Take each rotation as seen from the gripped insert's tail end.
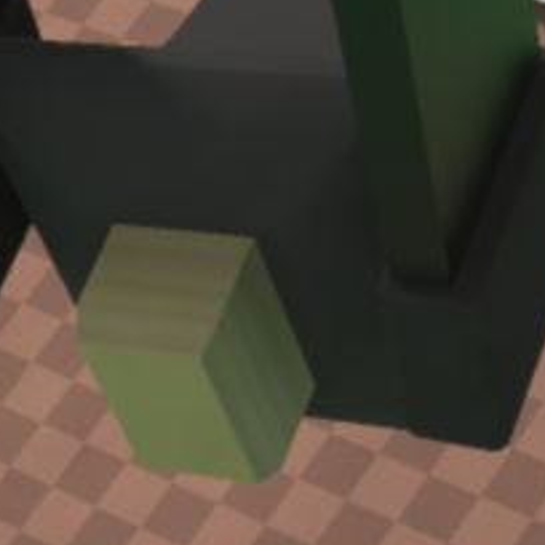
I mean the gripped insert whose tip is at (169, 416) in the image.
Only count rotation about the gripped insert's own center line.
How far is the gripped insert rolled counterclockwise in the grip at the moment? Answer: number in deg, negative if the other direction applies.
-6

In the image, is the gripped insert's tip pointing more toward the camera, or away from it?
toward

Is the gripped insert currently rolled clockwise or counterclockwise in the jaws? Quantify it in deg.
6° clockwise
